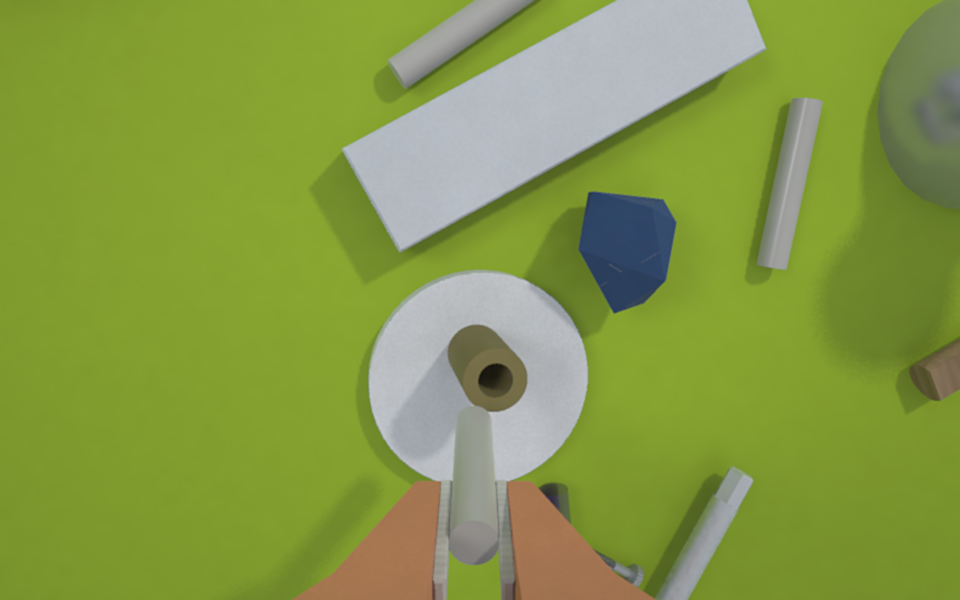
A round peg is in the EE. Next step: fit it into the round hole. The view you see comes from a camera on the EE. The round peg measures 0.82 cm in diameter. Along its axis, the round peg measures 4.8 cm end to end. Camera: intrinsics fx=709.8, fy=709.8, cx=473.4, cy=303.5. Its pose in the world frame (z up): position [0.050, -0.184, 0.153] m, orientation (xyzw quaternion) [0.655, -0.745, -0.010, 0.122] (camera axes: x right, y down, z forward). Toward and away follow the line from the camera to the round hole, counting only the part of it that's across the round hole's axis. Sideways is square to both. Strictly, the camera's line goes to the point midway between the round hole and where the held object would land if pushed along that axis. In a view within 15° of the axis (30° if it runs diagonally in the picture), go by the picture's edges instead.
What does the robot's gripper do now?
Swing the round peg's rear end 10° right, pivoting on its tip. Shift the round peg 9.3 mm right and 3.4 mm closer to the camera. Then slide it straight in.
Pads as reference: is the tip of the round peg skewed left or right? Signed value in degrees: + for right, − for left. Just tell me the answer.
0
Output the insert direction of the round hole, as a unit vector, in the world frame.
[0.00, 0.00, -1.00]
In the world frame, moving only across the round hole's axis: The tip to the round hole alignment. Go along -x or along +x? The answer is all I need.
+x
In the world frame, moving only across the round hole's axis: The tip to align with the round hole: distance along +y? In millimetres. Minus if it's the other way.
-7.2
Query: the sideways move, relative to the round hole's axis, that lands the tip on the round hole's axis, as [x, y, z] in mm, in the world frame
[6.8, -7.2, 0.0]
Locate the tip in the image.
[473, 422]
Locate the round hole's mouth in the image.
[495, 380]
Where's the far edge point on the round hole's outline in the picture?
[504, 395]
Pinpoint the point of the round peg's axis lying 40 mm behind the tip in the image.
[473, 517]
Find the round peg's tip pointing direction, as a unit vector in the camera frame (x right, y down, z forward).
[0.00, -0.25, 0.97]
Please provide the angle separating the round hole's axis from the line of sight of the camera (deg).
20°
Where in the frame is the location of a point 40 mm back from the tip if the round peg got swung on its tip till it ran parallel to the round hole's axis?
[512, 500]
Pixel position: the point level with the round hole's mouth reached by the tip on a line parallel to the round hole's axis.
[468, 412]
